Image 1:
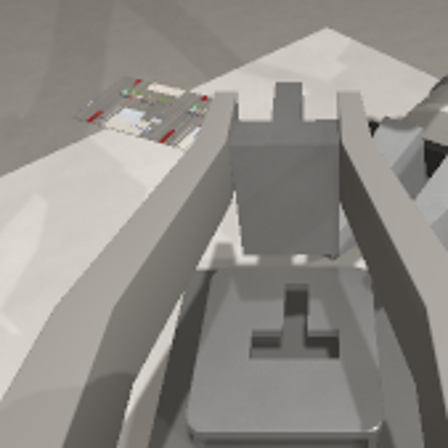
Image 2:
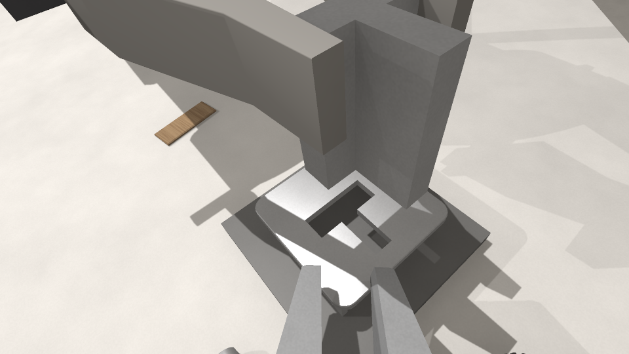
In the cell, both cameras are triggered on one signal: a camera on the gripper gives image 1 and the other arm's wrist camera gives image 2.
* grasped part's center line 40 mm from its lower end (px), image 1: [287, 130]
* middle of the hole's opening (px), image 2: [356, 222]
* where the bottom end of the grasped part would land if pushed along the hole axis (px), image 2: [370, 233]
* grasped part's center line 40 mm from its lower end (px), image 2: [384, 53]
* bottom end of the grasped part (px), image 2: [376, 170]
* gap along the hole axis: 44.1 mm
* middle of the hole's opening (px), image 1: [295, 318]

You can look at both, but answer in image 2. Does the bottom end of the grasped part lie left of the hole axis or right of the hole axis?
right

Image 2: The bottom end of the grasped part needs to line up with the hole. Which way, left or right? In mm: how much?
left, 6.3 mm

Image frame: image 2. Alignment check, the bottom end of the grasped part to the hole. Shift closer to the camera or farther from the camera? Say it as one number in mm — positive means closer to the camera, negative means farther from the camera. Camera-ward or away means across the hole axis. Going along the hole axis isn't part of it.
-5.3

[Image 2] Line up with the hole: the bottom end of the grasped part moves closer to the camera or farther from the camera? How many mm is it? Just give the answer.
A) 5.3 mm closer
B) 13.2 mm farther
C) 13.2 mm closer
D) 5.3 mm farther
D
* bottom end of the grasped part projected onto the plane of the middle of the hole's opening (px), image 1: [295, 300]
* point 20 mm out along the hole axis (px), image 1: [294, 283]
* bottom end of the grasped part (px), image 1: [292, 218]
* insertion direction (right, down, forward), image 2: [0.09, 0.60, 0.80]
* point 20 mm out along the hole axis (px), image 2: [356, 196]

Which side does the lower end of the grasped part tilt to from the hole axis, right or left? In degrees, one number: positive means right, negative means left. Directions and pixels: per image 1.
1

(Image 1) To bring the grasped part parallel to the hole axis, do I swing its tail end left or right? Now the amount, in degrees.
right, 1°
